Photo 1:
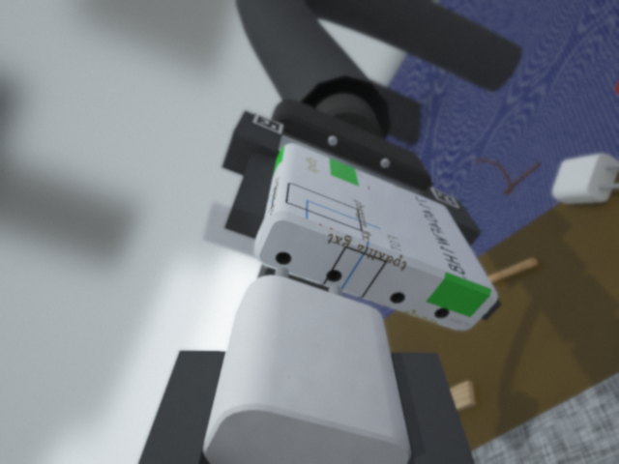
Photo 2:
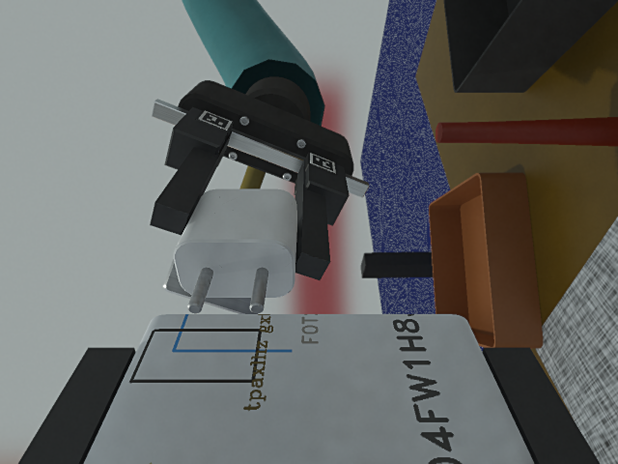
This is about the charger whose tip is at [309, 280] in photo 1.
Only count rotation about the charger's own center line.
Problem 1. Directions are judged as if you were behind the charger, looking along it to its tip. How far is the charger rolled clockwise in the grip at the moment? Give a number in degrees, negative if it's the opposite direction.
23
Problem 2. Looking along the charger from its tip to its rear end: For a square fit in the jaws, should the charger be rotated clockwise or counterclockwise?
clockwise
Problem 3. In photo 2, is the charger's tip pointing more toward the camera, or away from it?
toward
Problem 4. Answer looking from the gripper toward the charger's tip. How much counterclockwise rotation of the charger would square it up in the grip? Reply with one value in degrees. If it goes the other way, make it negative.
23
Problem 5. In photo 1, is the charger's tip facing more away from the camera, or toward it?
away
